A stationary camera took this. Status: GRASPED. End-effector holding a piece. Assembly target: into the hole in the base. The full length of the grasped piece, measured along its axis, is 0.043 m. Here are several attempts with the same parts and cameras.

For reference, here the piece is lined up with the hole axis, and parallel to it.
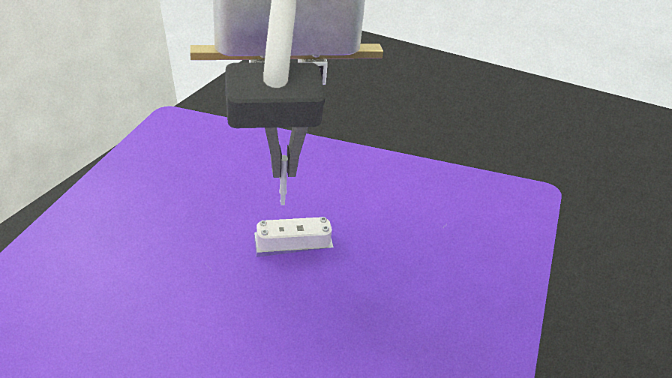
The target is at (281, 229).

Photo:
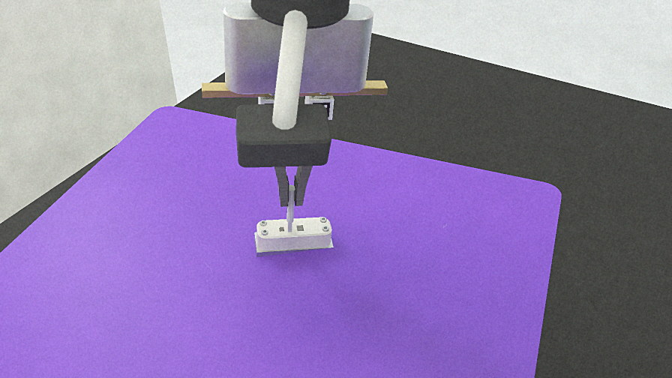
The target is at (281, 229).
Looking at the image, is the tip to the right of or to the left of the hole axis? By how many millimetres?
Right, 6.4 mm

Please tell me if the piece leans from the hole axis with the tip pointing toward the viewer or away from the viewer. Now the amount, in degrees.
0°

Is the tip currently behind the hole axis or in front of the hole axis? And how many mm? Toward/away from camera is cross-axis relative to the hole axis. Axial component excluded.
In front, 1.2 mm
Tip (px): (289, 230)
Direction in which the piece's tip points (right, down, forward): [-0.08, 0.79, 0.61]
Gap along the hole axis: 0.2 mm

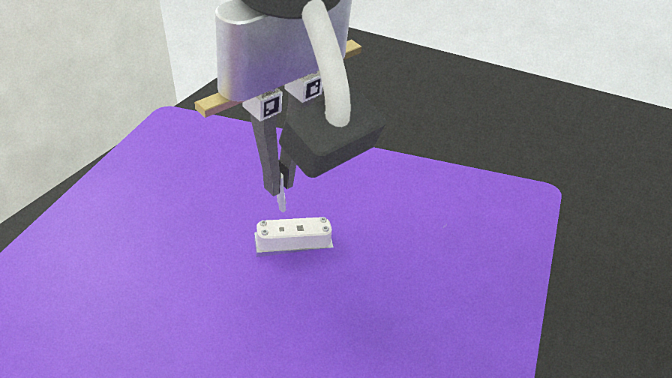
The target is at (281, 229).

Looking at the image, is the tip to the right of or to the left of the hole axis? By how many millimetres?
Right, 0.2 mm

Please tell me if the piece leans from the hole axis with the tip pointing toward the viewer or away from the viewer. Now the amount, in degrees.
Away, 14°

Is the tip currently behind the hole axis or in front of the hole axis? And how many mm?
In front, 3.3 mm
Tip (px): (282, 210)
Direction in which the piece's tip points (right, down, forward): [0.01, 0.62, 0.79]
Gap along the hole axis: 22.8 mm

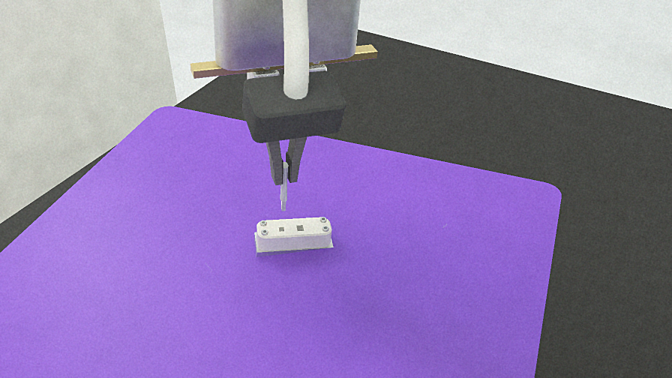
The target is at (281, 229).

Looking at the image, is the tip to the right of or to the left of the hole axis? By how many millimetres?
Right, 0.8 mm

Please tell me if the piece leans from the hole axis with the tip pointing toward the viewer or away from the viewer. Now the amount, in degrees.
0°

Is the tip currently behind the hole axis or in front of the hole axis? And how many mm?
Behind, 0.8 mm
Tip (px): (283, 209)
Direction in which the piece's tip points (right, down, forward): [-0.07, 0.78, 0.62]
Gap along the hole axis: 20.3 mm

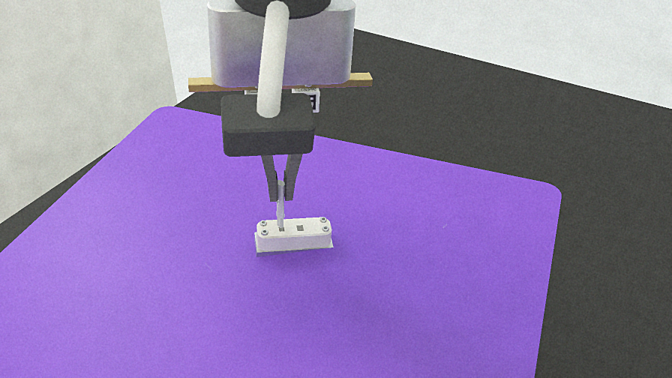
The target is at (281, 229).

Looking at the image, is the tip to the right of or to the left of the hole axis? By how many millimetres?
Left, 1.2 mm

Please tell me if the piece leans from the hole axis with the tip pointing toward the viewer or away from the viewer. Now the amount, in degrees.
Toward, 2°

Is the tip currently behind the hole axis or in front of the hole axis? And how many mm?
Behind, 2.8 mm
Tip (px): (280, 226)
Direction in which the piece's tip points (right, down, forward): [-0.06, 0.81, 0.59]
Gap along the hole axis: 0.6 mm

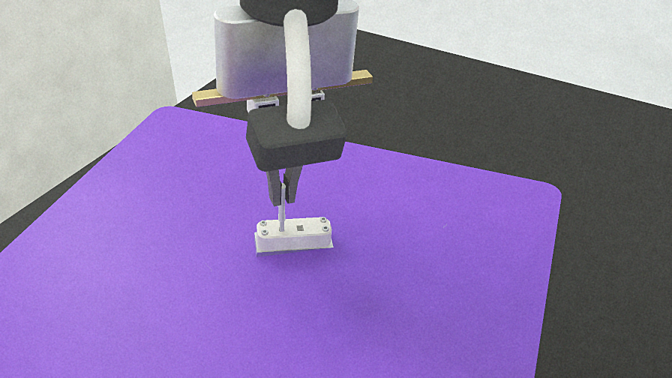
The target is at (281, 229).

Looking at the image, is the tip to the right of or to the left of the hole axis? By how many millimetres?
0.0 mm

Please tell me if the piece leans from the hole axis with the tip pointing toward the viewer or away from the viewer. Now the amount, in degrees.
Toward, 3°

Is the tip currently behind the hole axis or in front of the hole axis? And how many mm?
In front, 1.3 mm
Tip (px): (281, 230)
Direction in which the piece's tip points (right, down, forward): [-0.05, 0.82, 0.57]
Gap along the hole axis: 0.3 mm

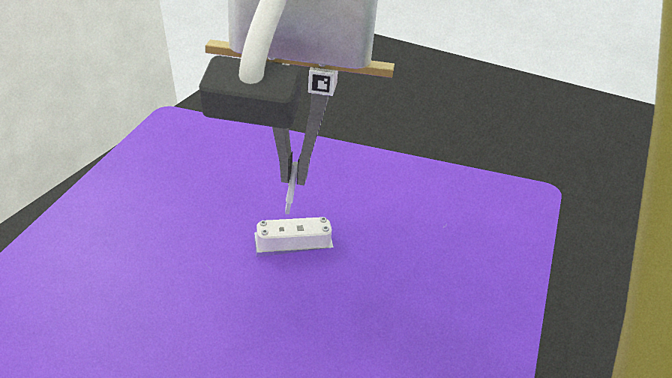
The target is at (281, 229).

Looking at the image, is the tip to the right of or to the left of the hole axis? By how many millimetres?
Right, 3.8 mm

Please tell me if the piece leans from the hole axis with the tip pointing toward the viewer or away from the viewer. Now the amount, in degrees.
Toward, 9°

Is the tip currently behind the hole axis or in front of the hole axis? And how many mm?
In front, 5.6 mm
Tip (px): (287, 212)
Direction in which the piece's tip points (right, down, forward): [-0.19, 0.86, 0.47]
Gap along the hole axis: 22.3 mm

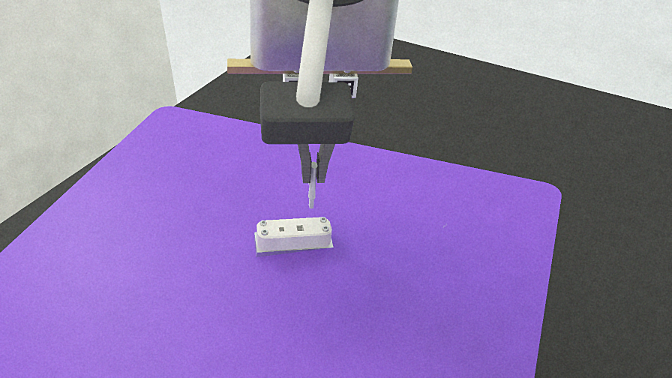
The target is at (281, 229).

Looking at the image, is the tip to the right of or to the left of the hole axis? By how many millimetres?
Right, 22.8 mm

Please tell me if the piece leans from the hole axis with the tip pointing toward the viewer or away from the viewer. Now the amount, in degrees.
Away, 2°

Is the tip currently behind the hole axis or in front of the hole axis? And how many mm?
Behind, 14.6 mm
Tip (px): (311, 206)
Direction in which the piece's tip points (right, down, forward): [-0.07, 0.76, 0.64]
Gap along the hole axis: 13.1 mm
